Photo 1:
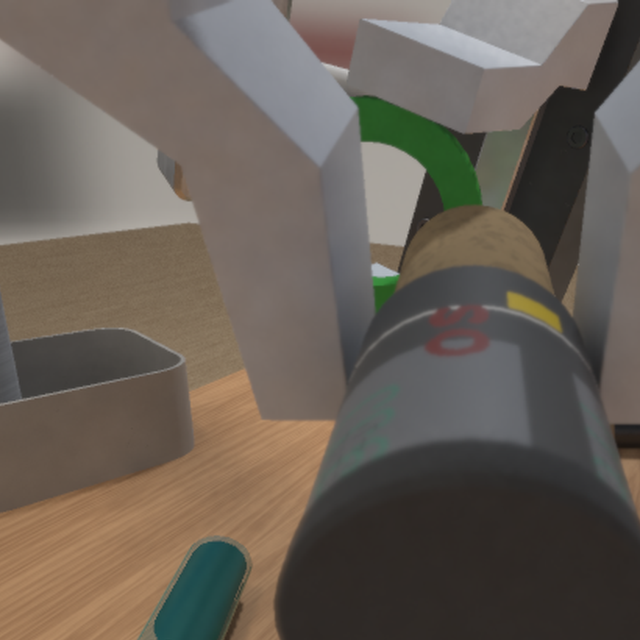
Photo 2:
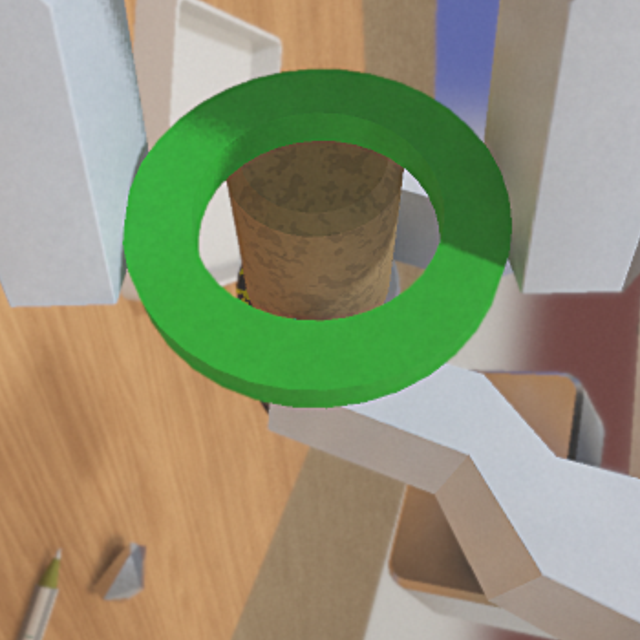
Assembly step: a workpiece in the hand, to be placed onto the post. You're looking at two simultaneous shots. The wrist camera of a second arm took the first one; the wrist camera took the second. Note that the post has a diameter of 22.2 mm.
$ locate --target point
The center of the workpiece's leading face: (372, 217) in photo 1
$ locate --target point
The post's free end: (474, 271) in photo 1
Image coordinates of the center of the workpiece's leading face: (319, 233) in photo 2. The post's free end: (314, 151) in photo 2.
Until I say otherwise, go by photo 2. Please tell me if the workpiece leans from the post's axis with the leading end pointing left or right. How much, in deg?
Right, 1 degree
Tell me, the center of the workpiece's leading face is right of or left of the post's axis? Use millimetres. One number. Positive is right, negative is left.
0
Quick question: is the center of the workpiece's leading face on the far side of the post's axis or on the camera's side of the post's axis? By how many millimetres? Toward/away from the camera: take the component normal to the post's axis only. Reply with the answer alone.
Camera's side, 18 mm
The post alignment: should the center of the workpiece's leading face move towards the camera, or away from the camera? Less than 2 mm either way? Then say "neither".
Away
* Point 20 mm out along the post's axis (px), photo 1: (475, 233)
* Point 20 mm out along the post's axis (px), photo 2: (310, 23)
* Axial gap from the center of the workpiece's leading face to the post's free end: 9 mm
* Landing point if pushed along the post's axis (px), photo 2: (320, 279)
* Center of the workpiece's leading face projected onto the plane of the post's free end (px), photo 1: (364, 234)
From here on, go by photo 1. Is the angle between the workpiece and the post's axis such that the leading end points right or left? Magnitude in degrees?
0 degrees
